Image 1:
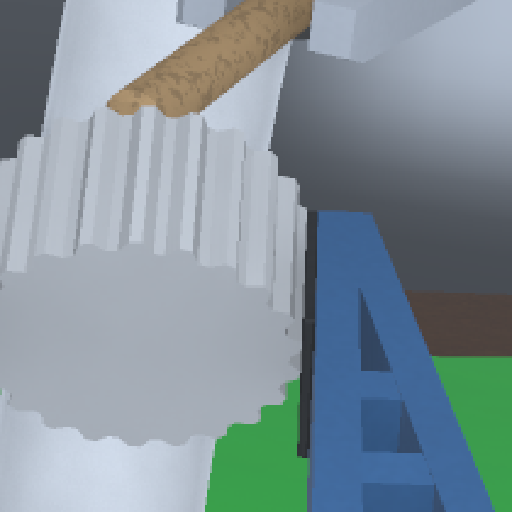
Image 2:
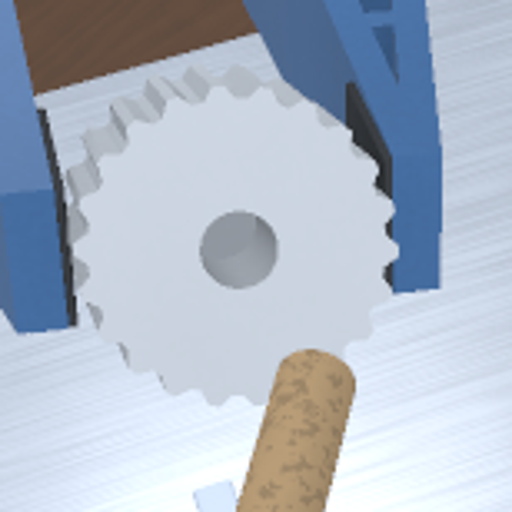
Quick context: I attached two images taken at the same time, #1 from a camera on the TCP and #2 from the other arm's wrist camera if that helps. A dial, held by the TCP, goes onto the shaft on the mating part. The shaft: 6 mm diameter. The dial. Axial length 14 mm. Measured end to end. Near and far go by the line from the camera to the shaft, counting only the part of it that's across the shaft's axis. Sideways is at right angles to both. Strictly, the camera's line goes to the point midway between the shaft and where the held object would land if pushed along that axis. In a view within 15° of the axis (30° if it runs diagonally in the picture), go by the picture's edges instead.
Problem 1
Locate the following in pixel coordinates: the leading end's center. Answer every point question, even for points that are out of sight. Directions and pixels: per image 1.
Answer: (147, 217)
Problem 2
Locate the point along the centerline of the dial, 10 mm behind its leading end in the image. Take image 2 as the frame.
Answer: (221, 226)
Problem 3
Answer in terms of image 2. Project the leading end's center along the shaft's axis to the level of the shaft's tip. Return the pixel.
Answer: (199, 369)
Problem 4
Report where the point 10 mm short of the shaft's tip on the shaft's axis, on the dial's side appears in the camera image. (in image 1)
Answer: (77, 164)
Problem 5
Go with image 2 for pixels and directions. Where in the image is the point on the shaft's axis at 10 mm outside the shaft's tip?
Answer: (340, 293)
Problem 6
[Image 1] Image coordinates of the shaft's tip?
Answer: (130, 124)
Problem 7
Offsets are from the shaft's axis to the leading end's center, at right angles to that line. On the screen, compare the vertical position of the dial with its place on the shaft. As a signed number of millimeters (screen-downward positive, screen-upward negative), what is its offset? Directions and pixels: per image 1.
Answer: +7 mm
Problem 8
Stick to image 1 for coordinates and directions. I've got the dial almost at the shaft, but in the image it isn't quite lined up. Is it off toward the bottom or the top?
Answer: bottom
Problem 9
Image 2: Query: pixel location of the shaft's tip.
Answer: (318, 374)
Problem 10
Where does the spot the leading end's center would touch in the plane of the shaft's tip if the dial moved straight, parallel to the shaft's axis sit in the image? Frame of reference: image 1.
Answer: (223, 152)
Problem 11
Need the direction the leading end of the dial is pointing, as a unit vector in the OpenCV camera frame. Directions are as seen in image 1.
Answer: [0.04, -0.79, 0.61]
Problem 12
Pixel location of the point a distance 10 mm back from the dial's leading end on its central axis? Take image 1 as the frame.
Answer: (138, 313)
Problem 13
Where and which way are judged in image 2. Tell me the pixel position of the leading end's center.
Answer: (239, 250)
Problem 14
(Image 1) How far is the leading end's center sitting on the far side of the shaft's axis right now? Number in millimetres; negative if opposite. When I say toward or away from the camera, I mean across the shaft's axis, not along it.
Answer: -6
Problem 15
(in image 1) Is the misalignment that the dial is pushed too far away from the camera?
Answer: No
